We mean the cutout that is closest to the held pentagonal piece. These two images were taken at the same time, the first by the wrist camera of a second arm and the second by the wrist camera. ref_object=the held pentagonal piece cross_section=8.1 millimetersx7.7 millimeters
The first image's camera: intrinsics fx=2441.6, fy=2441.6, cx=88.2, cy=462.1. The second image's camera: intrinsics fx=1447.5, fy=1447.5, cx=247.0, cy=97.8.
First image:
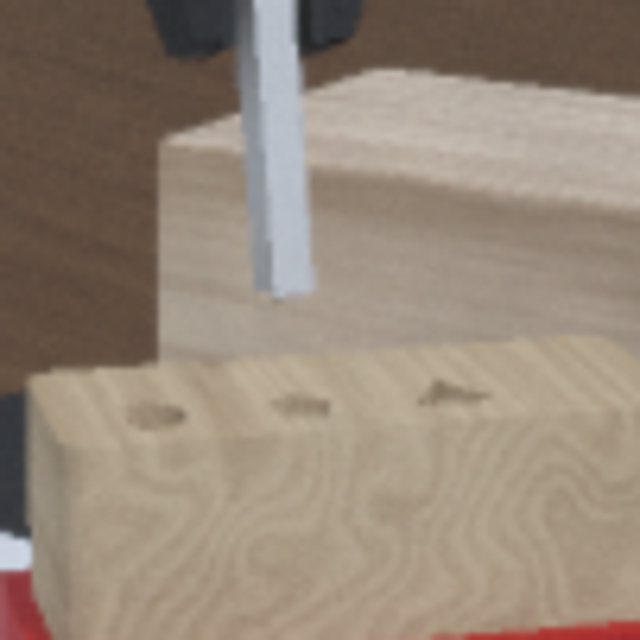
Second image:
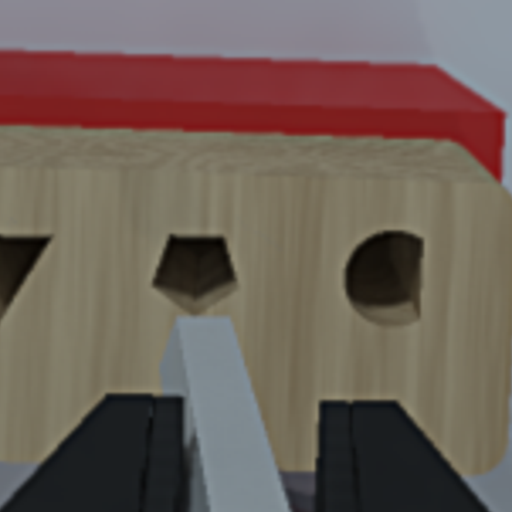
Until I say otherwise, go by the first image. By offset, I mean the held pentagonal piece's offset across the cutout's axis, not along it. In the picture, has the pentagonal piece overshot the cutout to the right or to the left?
It has overshot to the left.
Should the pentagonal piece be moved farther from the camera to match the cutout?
No
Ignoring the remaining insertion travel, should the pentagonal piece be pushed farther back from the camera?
No.
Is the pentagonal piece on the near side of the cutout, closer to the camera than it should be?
No
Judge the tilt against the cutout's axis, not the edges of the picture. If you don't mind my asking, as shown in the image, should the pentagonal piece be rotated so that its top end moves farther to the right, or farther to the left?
Its top end should move 5° farther to the right.
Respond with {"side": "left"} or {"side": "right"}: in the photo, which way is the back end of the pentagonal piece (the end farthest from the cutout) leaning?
{"side": "left"}
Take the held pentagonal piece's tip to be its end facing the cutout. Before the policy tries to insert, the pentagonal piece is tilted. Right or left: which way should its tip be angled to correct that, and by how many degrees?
Left, 5 degrees
